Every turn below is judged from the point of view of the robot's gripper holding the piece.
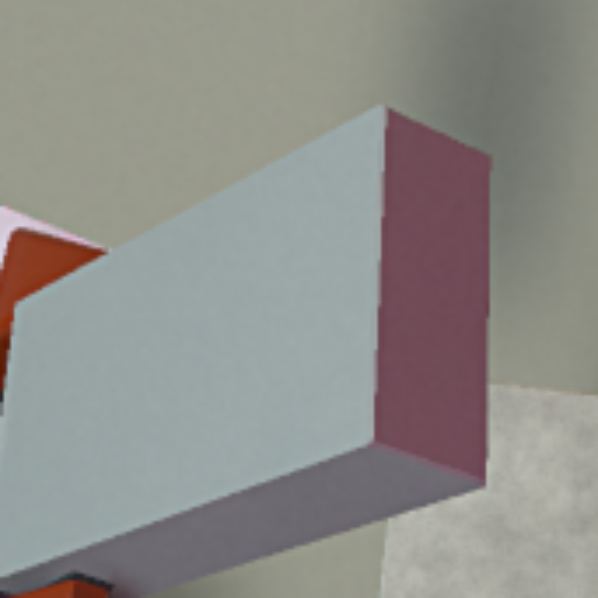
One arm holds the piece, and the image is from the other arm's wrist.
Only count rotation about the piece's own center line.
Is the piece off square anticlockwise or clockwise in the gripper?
Clockwise
